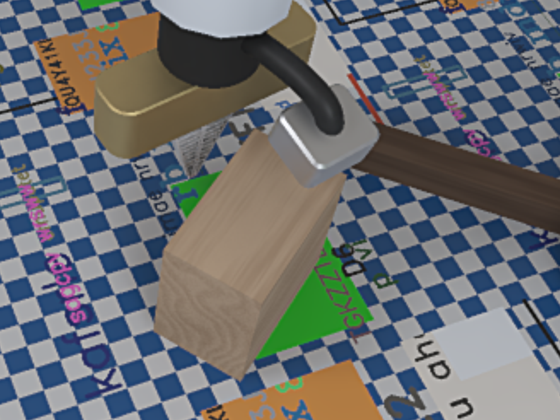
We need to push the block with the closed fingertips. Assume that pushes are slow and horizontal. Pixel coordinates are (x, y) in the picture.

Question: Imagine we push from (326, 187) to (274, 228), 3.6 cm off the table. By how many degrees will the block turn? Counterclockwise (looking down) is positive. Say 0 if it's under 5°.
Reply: 0
